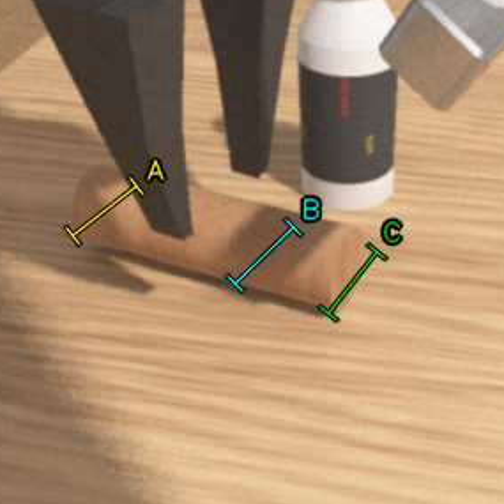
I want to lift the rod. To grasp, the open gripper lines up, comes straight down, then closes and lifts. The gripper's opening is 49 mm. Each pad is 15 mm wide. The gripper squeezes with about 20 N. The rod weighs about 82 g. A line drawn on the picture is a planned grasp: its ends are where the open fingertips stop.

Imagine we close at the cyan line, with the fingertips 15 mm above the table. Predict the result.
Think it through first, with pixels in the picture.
Open fingertips: (235, 283) and (293, 227)
Way in: clear.
The fingers overlap it by 22 mm from their tips.
Width at the pads: 37 mm
Once gripped, the pads press on it head-on.
Weight: about 82 g
Center of mass: (217, 234), 25 mm horizontally from the middle of where it's gripped
The pads can hold that.
Answer: It's held firmly, and lifts cleanly.
